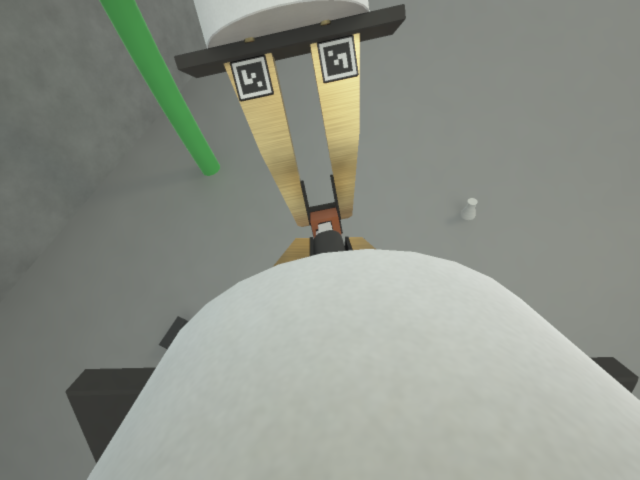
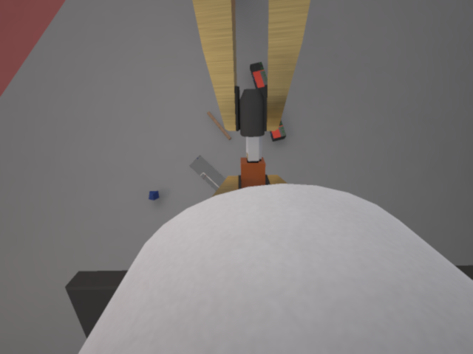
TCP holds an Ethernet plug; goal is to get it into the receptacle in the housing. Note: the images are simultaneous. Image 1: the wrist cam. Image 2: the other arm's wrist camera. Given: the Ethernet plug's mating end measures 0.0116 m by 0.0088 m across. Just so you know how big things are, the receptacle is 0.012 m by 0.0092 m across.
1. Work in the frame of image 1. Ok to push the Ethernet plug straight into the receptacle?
Not yet. Twist the Ethernet plug 4.3° clockwise, as seen from its back end. Then push it straight in.
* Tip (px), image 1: [326, 233]
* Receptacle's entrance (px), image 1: [326, 232]
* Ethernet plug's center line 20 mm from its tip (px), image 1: [329, 248]
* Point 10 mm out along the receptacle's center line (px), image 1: [327, 239]
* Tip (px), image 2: [252, 158]
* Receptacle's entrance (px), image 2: [252, 160]
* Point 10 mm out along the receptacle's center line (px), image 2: [252, 144]
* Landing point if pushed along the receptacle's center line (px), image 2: [252, 160]
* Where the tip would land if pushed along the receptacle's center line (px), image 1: [326, 232]
